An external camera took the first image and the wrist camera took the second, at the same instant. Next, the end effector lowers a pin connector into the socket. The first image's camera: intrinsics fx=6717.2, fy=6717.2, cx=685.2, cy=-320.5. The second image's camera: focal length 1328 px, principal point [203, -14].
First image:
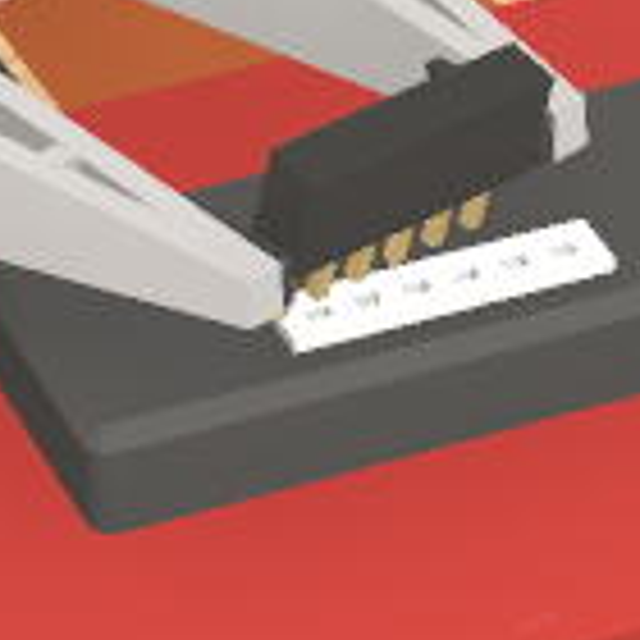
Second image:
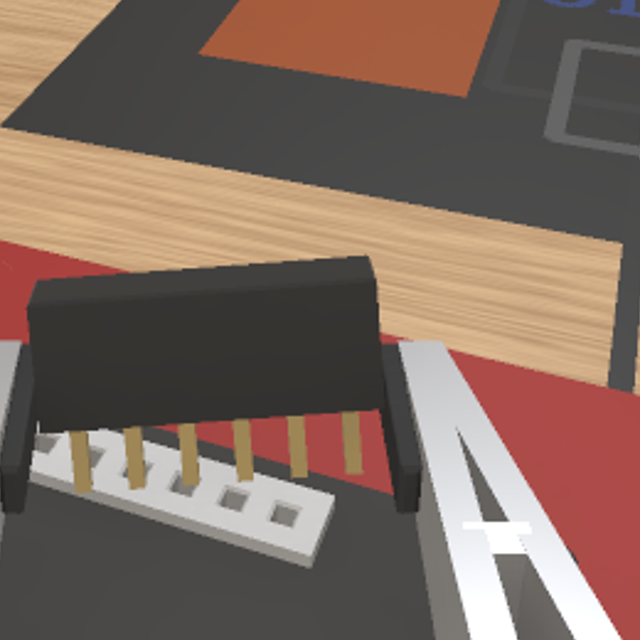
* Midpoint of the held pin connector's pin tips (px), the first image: [374, 267]
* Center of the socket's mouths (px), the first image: [440, 278]
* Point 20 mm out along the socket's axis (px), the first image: [432, 101]
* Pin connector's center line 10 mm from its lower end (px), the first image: [395, 189]
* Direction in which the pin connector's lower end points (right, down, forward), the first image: [-0.22, 0.79, 0.56]
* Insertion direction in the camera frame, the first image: [0.02, 0.88, 0.47]
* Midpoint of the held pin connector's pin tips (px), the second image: [218, 479]
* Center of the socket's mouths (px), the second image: [159, 476]
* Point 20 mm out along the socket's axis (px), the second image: [156, 308]
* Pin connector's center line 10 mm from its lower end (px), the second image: [210, 379]
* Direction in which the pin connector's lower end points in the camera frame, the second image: [0.08, 0.98, 0.16]
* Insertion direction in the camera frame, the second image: [0.00, 0.91, 0.41]
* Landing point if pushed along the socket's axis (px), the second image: [218, 500]
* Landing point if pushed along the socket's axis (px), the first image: [375, 290]

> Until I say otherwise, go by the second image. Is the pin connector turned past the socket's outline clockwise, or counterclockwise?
counterclockwise

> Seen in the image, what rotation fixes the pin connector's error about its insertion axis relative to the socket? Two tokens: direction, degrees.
clockwise 21

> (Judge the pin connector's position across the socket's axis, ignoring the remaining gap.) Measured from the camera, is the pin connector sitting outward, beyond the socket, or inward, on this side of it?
Inward

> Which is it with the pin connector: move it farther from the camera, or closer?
Move it farther from the camera, 3.1 mm.

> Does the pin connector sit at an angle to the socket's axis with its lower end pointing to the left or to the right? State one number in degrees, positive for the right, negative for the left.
4

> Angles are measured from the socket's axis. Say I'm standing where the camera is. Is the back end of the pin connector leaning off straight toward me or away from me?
Away

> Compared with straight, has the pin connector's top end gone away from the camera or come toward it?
Away

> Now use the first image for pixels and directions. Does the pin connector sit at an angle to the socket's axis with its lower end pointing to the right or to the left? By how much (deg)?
13° left

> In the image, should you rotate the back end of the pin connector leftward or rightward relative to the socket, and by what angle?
Leftward, 13°

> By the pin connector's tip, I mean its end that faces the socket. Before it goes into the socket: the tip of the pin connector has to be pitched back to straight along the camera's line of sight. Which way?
Toward the lens
